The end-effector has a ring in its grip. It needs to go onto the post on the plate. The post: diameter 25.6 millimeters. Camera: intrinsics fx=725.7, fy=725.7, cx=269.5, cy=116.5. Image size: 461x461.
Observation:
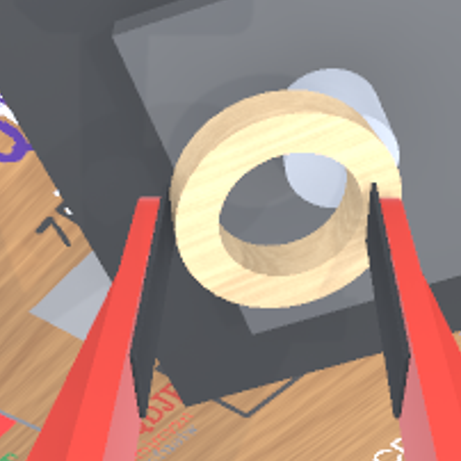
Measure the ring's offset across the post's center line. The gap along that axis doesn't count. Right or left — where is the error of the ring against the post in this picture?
Left
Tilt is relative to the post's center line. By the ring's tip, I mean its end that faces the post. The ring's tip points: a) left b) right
a
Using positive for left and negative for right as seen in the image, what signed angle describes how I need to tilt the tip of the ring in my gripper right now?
-8°
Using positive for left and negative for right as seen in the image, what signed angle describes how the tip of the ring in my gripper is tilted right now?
8°
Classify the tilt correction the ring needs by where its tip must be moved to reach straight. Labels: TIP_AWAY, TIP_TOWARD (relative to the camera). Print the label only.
TIP_TOWARD
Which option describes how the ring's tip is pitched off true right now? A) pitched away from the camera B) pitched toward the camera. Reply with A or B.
A
